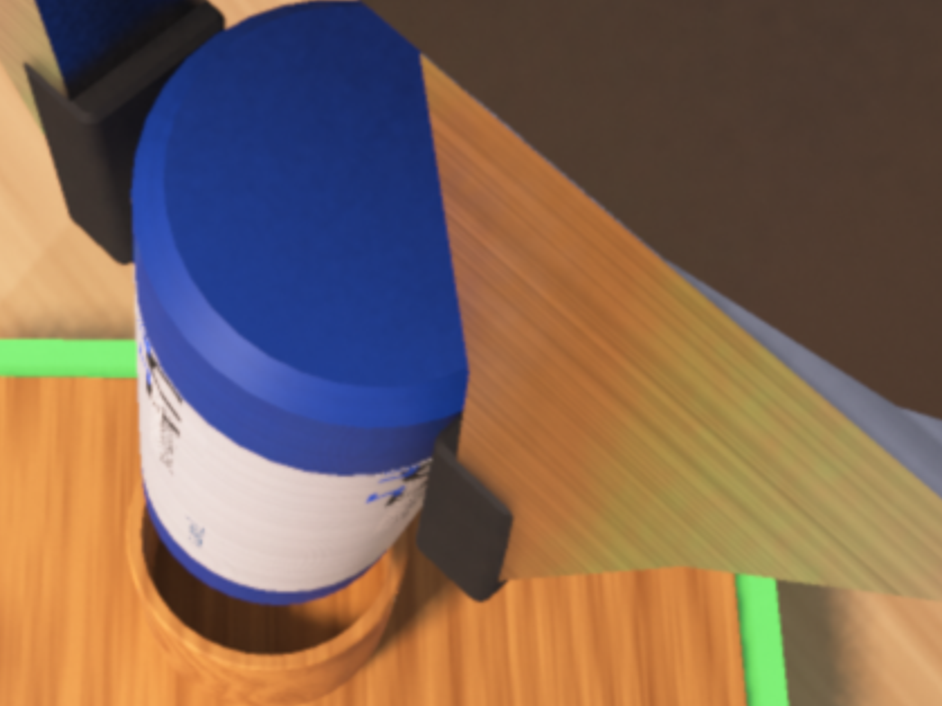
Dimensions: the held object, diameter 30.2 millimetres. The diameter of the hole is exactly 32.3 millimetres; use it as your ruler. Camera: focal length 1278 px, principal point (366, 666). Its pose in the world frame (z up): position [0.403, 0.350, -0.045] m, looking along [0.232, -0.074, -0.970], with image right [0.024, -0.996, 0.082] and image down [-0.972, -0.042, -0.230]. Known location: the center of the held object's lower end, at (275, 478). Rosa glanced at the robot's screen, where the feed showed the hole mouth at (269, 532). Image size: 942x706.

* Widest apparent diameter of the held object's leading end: 230 px
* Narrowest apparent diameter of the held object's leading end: 218 px
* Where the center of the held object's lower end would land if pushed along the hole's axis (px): (274, 528)
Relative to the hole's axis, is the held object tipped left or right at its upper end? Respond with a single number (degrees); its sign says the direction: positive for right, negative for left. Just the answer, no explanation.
4.7
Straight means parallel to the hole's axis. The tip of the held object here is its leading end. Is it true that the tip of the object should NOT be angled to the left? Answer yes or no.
yes
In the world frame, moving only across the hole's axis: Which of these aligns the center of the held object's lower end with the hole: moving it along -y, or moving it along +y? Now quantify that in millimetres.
+y, 1 mm
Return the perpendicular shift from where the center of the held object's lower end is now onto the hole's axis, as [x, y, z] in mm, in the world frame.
[-0.6, 0.6, 0.0]
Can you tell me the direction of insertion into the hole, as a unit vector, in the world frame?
[0.00, 0.00, -1.00]
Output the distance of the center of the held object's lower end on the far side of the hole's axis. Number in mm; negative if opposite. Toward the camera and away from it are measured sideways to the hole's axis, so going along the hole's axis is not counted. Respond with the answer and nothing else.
1
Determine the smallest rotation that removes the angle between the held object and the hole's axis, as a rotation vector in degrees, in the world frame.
[-5, 5, 0]
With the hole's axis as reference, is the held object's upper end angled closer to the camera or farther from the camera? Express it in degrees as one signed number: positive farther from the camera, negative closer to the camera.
-5.1
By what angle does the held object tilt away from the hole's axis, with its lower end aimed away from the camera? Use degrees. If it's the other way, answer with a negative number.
5.1
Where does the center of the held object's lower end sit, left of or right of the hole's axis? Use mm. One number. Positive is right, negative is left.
1
